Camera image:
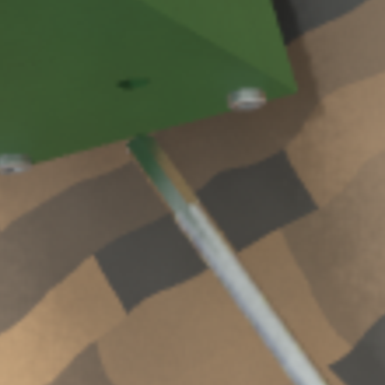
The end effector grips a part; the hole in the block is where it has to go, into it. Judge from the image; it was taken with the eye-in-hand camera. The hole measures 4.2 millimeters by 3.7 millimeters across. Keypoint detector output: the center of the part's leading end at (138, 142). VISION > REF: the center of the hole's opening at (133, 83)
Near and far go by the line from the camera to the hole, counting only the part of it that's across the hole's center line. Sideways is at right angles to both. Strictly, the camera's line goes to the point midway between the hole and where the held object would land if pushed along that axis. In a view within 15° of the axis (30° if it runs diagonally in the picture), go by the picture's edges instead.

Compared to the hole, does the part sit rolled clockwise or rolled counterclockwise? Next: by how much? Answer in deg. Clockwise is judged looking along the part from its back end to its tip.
Can't tell exactly from this view: probably between 39.0 deg clockwise and 9.0 deg counterclockwise. I'd look again from closer, or from another side.

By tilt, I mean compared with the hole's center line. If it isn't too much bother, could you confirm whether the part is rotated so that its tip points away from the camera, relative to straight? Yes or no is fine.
Yes

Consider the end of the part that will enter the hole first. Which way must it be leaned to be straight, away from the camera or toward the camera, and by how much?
Toward the camera, 12.0°

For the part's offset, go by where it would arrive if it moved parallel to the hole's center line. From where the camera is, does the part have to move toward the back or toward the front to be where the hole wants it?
back

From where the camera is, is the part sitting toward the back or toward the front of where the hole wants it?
front

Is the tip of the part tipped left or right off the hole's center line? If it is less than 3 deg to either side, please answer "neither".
Left

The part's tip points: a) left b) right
a

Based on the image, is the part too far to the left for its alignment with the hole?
Yes

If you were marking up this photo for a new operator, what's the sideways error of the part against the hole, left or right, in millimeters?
Left, 1 mm
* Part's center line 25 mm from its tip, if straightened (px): (206, 348)
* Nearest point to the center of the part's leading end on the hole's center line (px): (153, 147)
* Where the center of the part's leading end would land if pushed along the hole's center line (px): (117, 76)
